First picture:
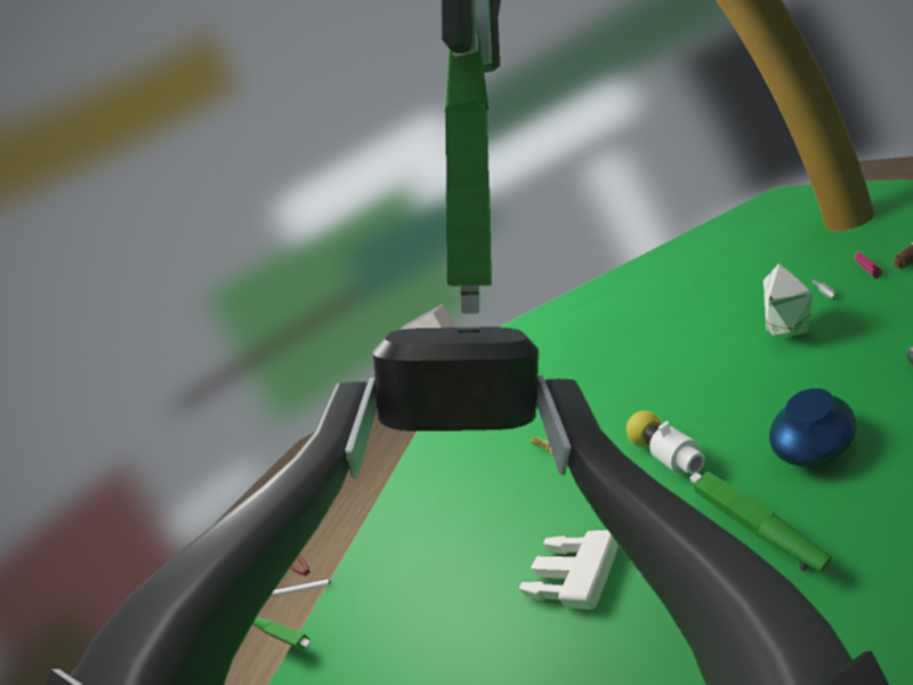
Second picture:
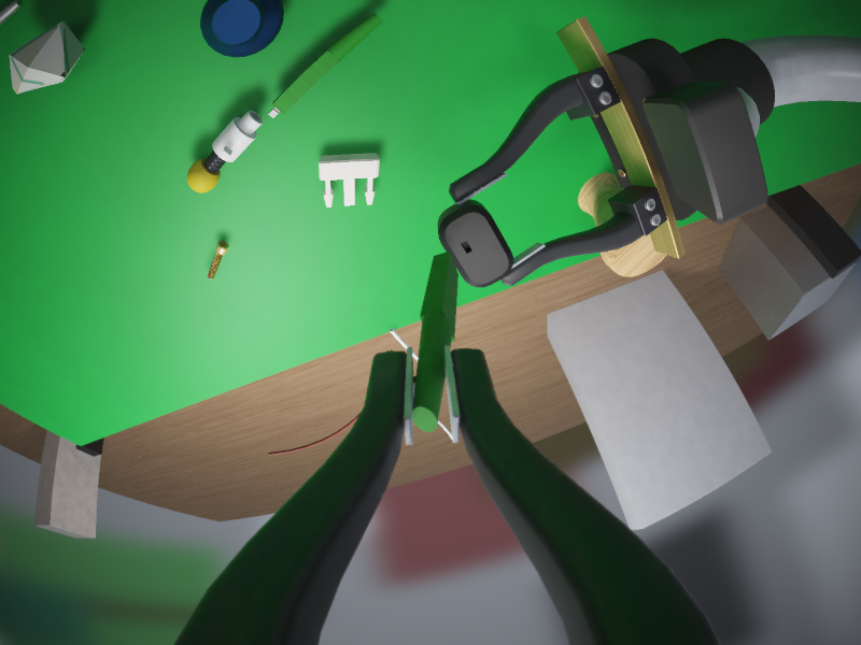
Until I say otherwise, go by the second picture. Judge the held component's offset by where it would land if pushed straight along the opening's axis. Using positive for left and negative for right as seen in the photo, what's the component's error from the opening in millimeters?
+8.0 mm
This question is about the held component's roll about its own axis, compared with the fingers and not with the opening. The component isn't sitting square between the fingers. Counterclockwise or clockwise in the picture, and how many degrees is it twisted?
Counterclockwise, 19°
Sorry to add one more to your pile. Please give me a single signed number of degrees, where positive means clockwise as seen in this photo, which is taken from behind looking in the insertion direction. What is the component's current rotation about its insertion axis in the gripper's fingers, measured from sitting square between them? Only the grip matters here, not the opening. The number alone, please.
-19
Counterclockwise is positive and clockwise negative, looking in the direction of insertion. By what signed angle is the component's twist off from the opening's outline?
-12°
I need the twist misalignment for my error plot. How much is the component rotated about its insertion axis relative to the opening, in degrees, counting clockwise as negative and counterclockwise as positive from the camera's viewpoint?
-12°
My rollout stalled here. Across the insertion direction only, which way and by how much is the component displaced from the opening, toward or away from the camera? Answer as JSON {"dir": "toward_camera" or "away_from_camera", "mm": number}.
{"dir": "away_from_camera", "mm": 1.8}
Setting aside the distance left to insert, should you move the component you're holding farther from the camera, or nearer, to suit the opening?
Nearer
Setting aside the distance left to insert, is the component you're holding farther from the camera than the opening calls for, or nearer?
Farther
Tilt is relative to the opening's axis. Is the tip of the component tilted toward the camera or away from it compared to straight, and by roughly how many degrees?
Toward the camera, 2°
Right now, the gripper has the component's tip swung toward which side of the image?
Right
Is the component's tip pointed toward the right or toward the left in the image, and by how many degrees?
Toward the right, 6°
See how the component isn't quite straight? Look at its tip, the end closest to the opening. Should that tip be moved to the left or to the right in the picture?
Left
